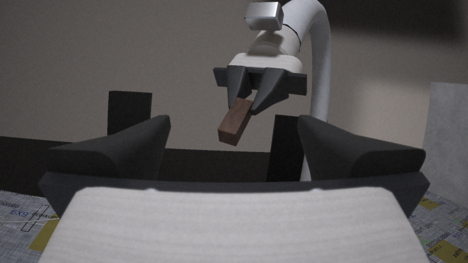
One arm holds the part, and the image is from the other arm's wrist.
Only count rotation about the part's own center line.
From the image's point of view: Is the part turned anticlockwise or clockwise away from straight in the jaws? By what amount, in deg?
9° clockwise
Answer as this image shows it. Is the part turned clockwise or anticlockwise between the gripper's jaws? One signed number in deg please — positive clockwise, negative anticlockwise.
+9
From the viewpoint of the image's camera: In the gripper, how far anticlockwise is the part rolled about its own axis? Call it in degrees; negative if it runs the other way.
-9
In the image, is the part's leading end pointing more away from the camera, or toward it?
Toward
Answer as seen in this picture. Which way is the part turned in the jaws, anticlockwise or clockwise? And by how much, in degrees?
9° clockwise
